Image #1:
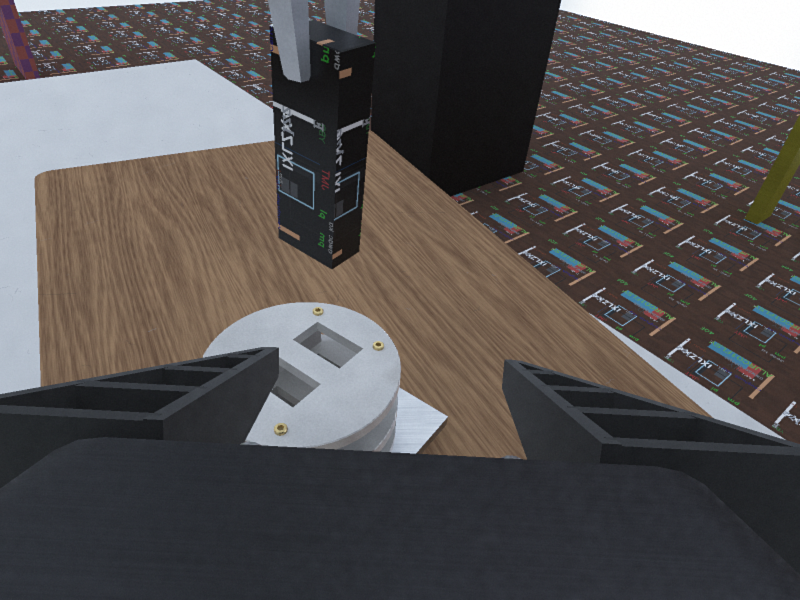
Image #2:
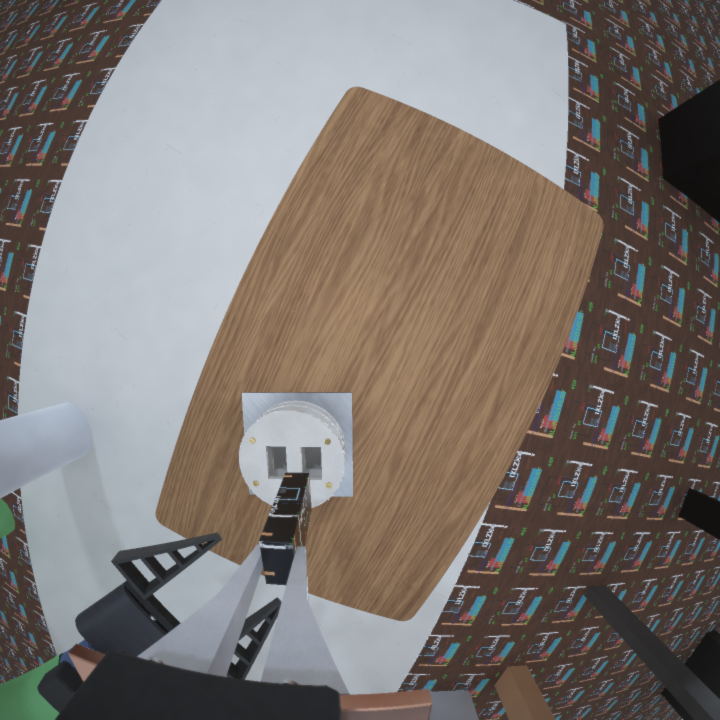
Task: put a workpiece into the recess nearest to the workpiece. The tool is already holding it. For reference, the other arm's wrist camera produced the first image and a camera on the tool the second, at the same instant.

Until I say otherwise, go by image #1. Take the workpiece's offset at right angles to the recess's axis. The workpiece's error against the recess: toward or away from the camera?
Toward
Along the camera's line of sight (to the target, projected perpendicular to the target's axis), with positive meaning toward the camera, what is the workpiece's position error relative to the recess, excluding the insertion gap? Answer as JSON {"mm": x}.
{"mm": 2.0}
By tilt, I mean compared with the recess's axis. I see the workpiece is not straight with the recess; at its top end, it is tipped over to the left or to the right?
It is tipped to the right.
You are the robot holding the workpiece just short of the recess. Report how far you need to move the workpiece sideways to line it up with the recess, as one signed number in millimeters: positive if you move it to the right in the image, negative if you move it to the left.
+2.4 mm
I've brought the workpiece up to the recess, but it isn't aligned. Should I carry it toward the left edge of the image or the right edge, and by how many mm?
The right edge, 2.4 mm
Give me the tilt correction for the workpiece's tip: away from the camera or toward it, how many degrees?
Toward the camera, 3.1°
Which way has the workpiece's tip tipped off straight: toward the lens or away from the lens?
Away from the lens, by 3.1°.
